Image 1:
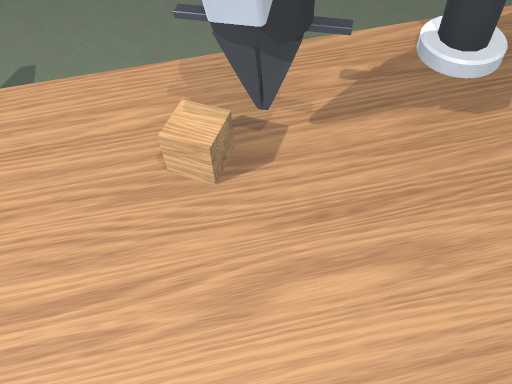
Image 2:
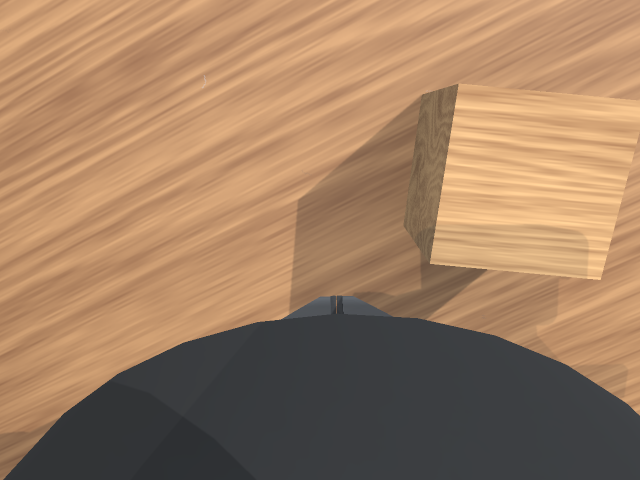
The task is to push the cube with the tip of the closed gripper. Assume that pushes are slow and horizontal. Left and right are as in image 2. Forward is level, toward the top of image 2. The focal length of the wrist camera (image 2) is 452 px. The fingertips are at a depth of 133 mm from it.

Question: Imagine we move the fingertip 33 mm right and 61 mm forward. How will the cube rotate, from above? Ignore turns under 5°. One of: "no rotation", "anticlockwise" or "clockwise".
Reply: clockwise

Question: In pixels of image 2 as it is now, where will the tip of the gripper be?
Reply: (466, 93)

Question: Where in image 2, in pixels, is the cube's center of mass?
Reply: (500, 176)

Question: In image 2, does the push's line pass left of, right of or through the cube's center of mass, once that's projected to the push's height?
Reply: Left of it

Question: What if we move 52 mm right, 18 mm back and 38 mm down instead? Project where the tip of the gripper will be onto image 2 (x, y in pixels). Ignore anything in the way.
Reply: (471, 314)

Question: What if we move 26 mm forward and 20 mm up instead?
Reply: (338, 241)
